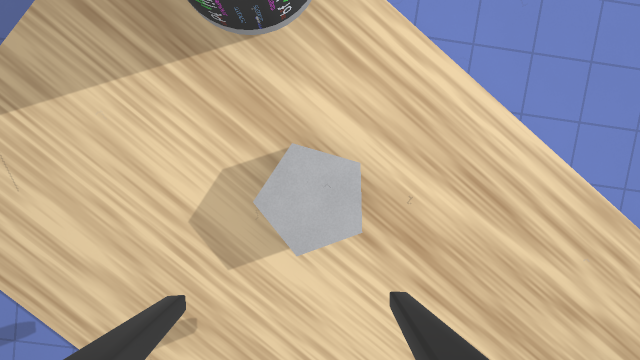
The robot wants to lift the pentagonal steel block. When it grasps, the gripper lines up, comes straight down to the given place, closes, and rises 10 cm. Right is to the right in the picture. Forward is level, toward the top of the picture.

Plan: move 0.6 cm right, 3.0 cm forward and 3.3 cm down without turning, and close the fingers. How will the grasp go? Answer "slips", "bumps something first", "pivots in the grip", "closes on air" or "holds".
holds

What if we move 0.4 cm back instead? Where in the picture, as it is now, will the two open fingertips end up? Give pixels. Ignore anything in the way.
(186, 314) and (389, 311)

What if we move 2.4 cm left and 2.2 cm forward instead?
(111, 239) and (320, 236)

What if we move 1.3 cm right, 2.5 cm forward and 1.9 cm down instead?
(238, 217) and (409, 215)

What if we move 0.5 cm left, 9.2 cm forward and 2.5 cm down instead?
(195, 51) and (364, 50)
